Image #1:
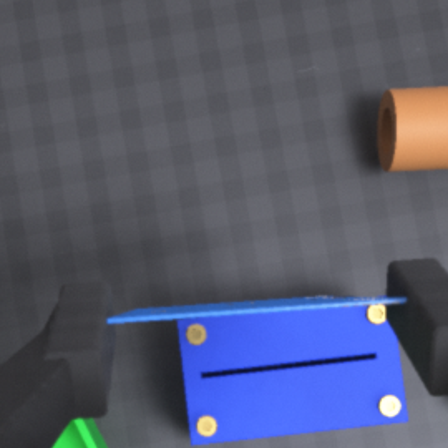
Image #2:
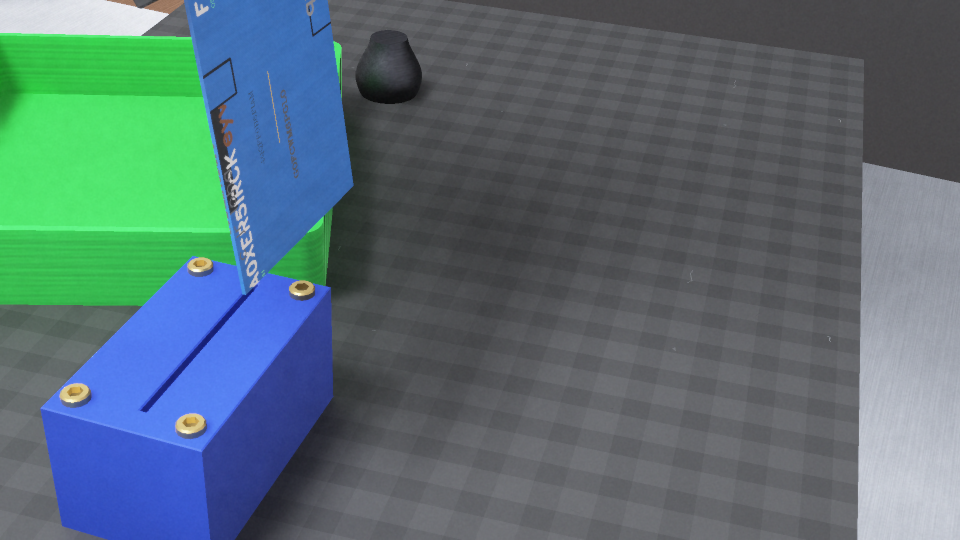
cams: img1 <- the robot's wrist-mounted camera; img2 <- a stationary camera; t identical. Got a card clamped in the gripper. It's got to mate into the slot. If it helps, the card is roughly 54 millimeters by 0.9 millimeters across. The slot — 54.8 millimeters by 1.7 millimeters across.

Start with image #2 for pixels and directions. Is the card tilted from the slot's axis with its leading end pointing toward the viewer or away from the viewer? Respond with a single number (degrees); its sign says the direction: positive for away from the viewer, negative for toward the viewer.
-4
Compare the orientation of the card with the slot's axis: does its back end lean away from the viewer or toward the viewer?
Away
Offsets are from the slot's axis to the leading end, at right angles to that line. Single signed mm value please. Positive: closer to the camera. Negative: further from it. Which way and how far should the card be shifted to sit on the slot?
5.8
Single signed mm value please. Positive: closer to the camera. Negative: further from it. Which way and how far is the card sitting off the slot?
-5.8
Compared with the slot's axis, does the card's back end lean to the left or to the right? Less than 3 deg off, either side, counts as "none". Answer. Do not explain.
Left
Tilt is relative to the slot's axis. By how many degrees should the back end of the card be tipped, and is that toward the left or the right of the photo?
6°, toward the right.
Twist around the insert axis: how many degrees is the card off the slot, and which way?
3°, clockwise
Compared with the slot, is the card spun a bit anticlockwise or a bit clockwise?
clockwise
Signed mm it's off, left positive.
-24.5 mm
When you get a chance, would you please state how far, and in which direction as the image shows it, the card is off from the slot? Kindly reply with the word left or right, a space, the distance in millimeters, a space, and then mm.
right 24.5 mm
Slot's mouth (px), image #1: (288, 365)
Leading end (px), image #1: (231, 304)
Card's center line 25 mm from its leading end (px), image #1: (236, 305)
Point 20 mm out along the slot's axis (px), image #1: (296, 362)
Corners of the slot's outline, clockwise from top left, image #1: (203, 372), (373, 353), (374, 358), (203, 377)
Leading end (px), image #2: (302, 236)
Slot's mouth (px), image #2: (203, 342)
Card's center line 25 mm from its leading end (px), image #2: (286, 140)
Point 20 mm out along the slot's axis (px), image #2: (197, 272)
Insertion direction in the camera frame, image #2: [-0.04, 0.84, 0.54]
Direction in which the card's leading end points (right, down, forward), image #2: [0.08, 0.86, 0.50]
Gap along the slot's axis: 24.4 mm
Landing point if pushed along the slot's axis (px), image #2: (305, 321)
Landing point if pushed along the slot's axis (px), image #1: (227, 312)
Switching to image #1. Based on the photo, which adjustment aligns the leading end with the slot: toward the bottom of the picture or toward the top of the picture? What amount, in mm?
16.7 mm down
